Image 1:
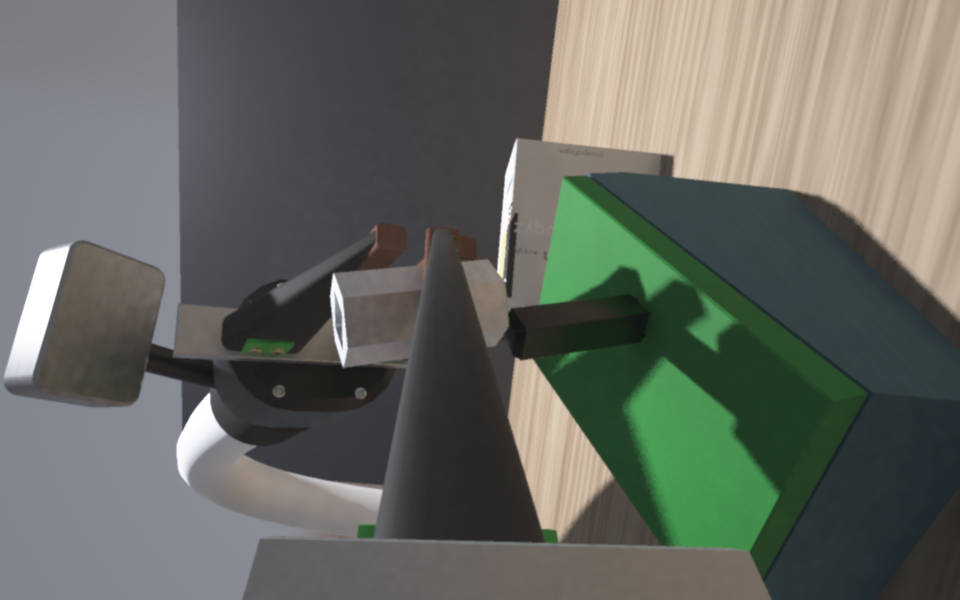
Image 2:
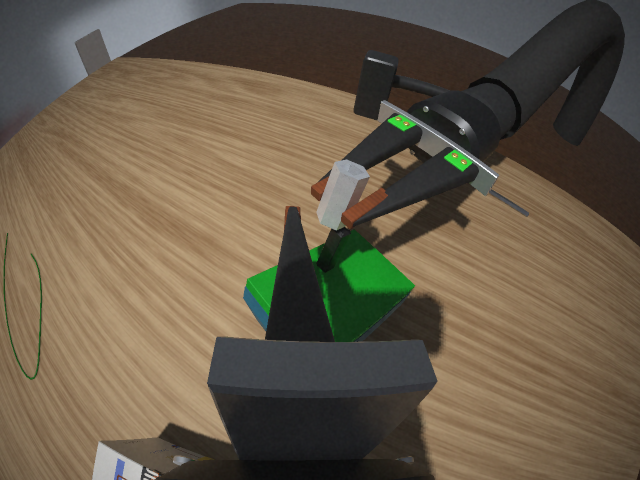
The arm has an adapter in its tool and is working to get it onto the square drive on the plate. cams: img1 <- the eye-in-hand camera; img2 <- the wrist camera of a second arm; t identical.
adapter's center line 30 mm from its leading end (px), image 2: (348, 178)
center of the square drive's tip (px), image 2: (342, 228)
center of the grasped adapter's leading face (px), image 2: (331, 219)
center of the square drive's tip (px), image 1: (509, 335)
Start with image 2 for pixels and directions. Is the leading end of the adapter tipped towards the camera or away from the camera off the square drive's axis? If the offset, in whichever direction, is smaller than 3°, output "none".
none
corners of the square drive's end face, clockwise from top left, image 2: (333, 226), (342, 222), (350, 230), (342, 234)
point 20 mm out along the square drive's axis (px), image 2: (353, 203)
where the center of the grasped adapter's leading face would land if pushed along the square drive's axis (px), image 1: (506, 301)
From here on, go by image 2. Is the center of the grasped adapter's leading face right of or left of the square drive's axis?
left
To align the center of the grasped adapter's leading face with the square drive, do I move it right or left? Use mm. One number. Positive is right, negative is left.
8.1
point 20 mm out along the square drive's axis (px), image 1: (428, 346)
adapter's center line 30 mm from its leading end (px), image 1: (365, 317)
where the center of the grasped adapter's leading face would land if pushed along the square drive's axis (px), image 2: (330, 223)
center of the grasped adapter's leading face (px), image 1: (492, 302)
